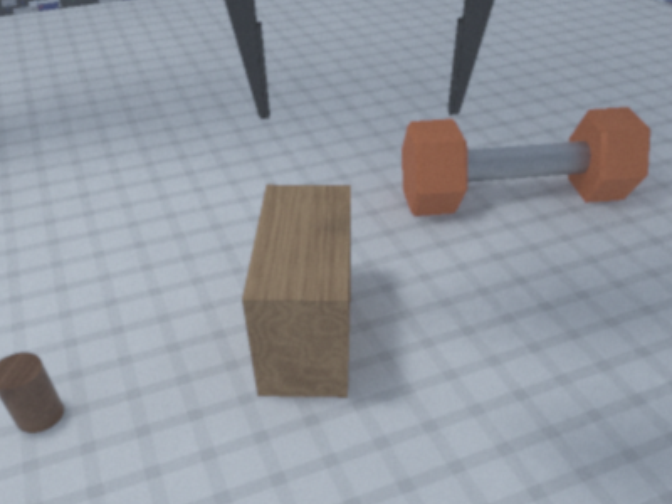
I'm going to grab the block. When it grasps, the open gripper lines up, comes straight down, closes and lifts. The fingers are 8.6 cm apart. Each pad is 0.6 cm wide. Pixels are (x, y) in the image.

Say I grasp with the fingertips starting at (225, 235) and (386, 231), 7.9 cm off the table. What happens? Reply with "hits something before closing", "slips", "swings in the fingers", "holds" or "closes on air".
closes on air
